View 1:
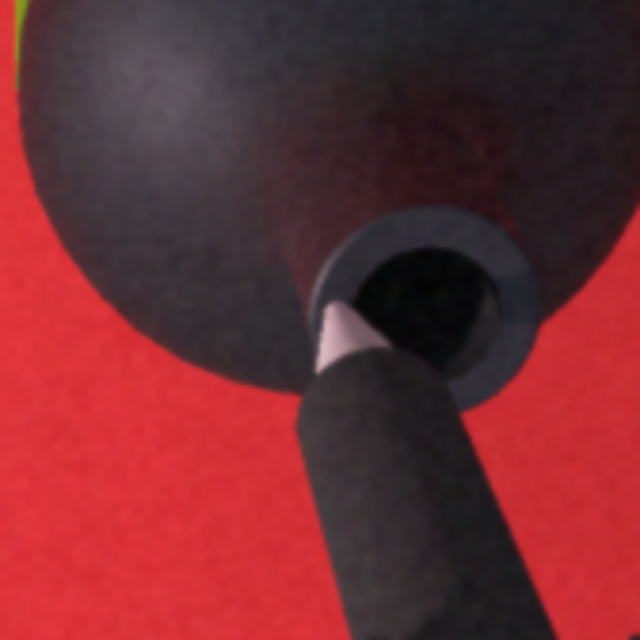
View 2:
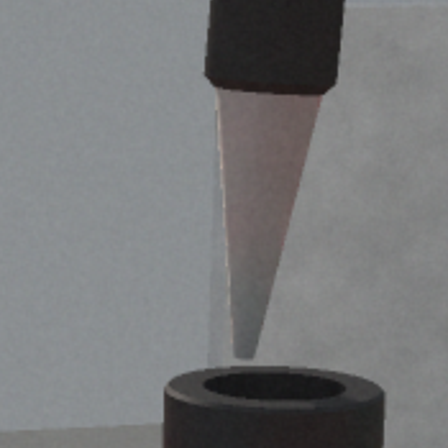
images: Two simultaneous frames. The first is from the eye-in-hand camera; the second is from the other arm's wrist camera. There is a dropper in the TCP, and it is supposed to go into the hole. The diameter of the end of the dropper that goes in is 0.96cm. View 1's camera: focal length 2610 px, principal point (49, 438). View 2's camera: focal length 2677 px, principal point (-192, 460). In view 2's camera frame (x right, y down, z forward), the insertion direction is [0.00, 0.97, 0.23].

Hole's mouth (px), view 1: (426, 317)
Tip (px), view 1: (337, 312)
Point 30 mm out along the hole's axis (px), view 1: (483, 474)
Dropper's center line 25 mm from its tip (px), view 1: (374, 419)
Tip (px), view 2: (243, 357)
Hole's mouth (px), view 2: (274, 386)
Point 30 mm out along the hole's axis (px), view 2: (286, 49)
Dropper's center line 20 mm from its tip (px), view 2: (264, 141)
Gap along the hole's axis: 1 mm
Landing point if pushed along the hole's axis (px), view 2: (243, 369)
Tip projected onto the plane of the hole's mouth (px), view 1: (335, 307)
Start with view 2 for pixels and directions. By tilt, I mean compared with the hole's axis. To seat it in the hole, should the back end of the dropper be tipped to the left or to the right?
left
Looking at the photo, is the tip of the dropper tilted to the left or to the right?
To the left.
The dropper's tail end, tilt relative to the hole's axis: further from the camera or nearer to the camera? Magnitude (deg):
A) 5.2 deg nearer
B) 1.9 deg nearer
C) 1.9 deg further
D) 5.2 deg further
C
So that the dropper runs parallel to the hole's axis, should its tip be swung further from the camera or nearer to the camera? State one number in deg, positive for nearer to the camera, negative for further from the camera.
-1.9
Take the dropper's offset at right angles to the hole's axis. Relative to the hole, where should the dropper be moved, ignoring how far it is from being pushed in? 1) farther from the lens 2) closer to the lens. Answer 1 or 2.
2
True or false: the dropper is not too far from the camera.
False
